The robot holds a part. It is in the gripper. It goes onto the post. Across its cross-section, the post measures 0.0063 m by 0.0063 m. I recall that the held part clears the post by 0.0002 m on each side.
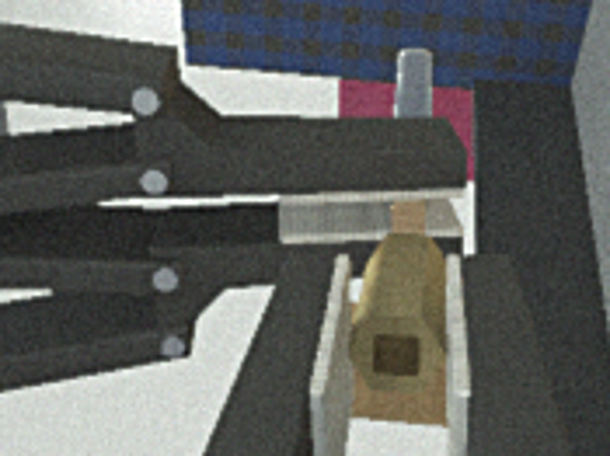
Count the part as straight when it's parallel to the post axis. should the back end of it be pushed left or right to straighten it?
right

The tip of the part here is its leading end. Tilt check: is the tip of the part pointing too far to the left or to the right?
right

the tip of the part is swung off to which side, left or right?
right

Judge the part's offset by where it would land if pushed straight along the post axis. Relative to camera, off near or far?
Far

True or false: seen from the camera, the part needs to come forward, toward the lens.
True

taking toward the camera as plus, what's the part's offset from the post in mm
-1.6 mm
